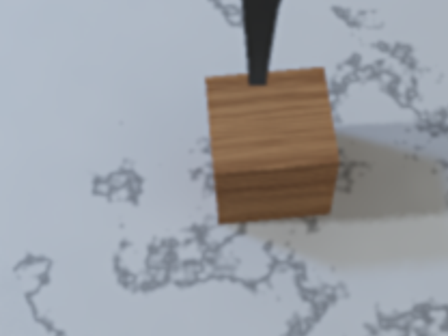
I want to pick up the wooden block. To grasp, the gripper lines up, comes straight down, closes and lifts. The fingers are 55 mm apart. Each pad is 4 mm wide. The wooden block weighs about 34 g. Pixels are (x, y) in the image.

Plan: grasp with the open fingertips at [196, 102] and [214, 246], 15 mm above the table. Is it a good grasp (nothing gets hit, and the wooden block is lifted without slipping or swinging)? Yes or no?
No
